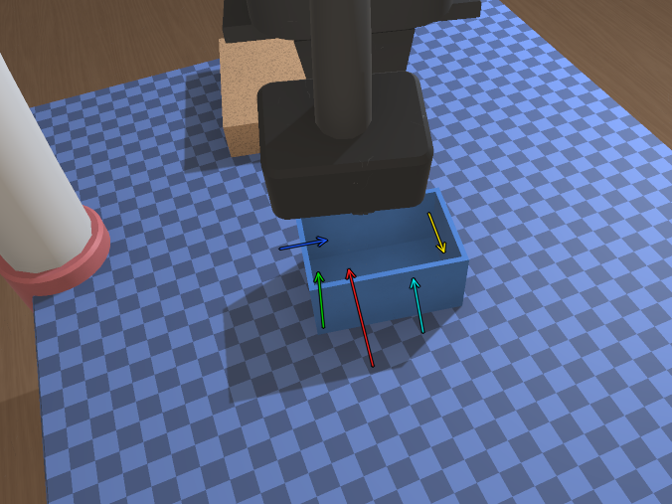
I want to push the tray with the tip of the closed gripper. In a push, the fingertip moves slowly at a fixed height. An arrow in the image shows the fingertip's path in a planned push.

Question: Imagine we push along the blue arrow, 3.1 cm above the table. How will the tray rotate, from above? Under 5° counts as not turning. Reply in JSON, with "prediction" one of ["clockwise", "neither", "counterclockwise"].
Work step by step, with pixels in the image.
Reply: The push goes from (280, 248) to (326, 240).
In the image, it goes mostly right.
The center of mass is at (379, 264). Projected to the push's height, it's at (379, 258).
The push's line passes above the center of mass.
Pushing right, above the center of mass, turns it clockwise.
Answer: {"prediction": "clockwise"}
